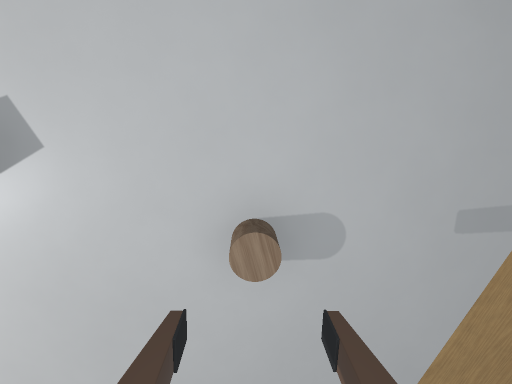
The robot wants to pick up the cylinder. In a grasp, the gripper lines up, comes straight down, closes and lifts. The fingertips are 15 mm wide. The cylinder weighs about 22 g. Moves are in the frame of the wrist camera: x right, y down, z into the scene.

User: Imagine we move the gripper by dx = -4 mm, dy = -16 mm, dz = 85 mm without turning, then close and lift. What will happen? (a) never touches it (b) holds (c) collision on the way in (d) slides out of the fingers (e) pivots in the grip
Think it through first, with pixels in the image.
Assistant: Open fingertips: (210, 248) and (290, 249)
Their height above the table: 18 mm
Way in: clear.
The fingers overlap it by 15 mm from their tips.
Width at the pads: 37 mm
Once gripped, the pads press on it head-on.
Weight: about 22 g
Center of mass: (254, 248), 0 mm horizontally from the middle of where it's gripped
The pads can hold that.
Answer: b

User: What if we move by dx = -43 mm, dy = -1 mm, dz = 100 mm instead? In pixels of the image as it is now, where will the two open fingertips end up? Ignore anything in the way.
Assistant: (165, 263) and (240, 264)

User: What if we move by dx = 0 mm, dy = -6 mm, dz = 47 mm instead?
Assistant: (206, 277) and (303, 278)

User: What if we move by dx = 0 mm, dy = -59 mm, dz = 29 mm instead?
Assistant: (200, 191) and (309, 193)

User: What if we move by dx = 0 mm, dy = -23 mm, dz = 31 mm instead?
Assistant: (201, 256) and (308, 257)
